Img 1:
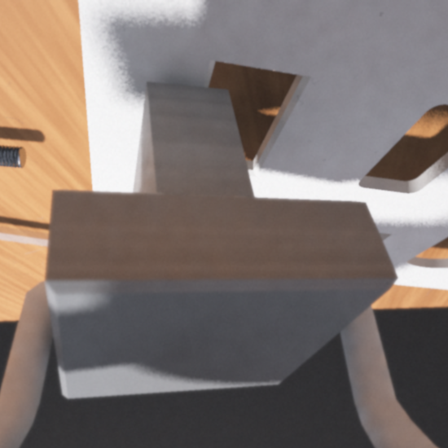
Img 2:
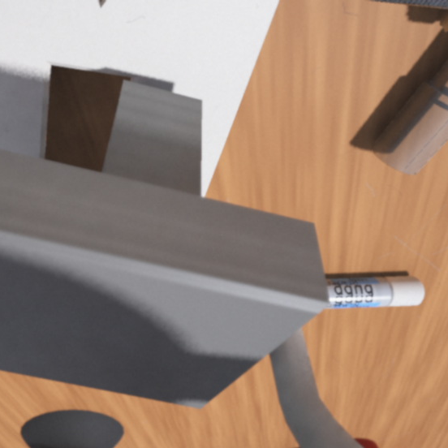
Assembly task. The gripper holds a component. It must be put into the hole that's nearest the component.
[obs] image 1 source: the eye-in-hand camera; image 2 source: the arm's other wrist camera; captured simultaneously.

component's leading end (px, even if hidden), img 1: (174, 142)
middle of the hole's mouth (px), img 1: (237, 128)
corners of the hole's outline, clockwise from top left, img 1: (215, 65), (303, 80), (253, 173), (187, 165)
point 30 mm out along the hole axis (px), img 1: (237, 265)
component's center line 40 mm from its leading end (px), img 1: (198, 327)
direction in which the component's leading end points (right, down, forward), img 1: [-0.12, -0.82, 0.56]
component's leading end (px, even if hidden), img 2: (144, 146)
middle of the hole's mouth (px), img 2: (82, 143)
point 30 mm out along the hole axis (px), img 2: (77, 240)
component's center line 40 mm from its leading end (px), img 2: (120, 321)
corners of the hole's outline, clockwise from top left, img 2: (49, 66), (133, 79), (108, 203), (41, 195)
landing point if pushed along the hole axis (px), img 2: (142, 138)
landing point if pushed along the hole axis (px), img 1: (175, 129)
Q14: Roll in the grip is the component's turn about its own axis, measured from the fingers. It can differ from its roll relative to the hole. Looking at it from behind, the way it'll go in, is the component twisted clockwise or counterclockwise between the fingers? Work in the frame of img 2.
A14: clockwise
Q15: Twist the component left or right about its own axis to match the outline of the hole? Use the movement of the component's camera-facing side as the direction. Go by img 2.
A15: left
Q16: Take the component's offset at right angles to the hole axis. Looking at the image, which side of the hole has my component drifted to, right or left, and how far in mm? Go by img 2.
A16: Right, 12.8 mm
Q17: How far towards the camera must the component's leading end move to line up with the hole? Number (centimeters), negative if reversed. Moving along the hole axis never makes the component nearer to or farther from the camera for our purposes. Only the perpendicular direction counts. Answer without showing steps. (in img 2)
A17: -0.06
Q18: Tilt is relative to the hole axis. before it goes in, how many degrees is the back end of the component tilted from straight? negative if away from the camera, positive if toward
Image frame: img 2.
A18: -9°
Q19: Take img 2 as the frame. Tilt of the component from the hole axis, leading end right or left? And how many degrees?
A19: right, 9°
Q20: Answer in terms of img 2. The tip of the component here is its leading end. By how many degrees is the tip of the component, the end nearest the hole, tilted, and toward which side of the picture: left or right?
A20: 9° to the right
